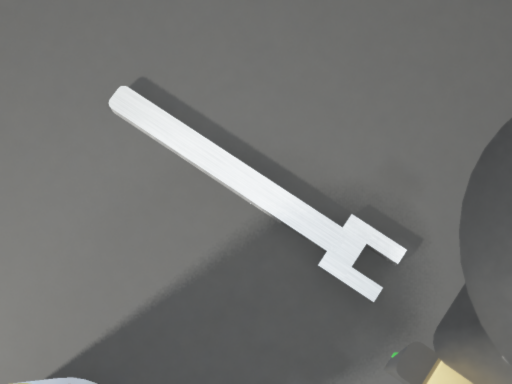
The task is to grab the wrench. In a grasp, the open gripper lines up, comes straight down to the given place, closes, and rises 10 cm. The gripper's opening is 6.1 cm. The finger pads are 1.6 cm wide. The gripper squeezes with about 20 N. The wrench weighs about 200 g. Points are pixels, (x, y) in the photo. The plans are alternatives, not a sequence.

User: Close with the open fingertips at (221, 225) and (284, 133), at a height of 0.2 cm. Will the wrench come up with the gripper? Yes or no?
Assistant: Yes

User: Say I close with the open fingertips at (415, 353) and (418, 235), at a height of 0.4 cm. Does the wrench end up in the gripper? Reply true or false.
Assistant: false

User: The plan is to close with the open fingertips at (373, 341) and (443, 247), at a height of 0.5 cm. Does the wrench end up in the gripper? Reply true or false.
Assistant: false

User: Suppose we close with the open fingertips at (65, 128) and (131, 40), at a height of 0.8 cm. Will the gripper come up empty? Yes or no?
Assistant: Yes

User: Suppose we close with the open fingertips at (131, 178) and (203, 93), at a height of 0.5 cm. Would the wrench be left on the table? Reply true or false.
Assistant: false

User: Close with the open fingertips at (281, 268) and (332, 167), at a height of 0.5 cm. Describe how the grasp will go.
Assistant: It's held firmly, and lifts cleanly.

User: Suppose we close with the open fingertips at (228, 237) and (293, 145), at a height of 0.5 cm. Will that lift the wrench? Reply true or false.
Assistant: true

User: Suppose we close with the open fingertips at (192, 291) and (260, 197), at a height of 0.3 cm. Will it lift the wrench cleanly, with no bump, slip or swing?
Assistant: No

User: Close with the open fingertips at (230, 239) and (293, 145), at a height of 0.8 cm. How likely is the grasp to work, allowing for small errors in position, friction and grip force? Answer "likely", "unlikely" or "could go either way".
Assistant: could go either way
